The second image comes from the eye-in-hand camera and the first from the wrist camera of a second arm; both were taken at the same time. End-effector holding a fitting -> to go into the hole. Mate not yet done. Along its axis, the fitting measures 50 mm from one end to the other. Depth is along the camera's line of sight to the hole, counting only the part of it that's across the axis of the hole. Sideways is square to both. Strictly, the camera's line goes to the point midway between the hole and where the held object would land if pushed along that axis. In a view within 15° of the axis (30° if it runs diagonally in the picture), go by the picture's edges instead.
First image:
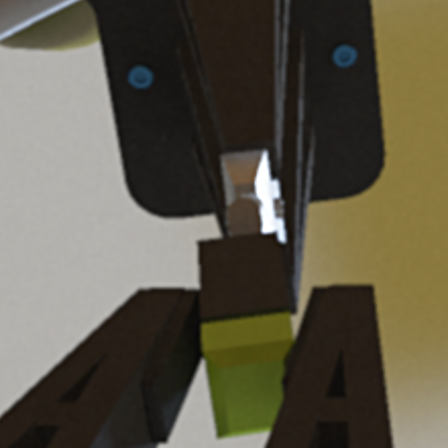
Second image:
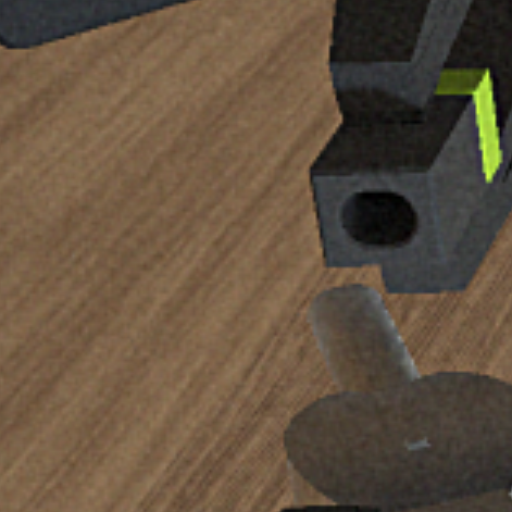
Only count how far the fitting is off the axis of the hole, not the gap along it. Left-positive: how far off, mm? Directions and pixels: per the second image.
-1.4 mm
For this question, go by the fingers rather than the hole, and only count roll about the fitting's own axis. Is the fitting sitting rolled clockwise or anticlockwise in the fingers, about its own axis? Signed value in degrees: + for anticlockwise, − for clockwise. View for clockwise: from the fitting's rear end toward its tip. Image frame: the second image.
0
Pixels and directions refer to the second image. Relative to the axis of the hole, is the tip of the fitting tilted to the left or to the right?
left
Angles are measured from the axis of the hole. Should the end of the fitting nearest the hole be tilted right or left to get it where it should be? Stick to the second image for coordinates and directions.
right
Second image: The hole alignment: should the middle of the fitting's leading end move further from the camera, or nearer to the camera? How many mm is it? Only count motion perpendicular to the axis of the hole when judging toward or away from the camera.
0.0 mm
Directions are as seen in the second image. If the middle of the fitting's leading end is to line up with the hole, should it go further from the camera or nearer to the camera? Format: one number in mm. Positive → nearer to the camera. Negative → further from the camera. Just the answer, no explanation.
0.0
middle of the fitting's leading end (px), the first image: [245, 220]
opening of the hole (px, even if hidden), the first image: [243, 274]
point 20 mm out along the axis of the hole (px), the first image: [234, 193]
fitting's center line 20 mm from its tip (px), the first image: [250, 213]
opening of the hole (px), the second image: [376, 219]
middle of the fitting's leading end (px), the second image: [345, 310]
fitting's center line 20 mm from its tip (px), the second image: [400, 430]
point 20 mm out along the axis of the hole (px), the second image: [310, 329]
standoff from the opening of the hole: 15.1 mm
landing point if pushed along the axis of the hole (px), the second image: [393, 229]
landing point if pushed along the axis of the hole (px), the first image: [252, 282]
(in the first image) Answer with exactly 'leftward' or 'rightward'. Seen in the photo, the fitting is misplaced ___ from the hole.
rightward
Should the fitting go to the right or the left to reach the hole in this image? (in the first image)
The left
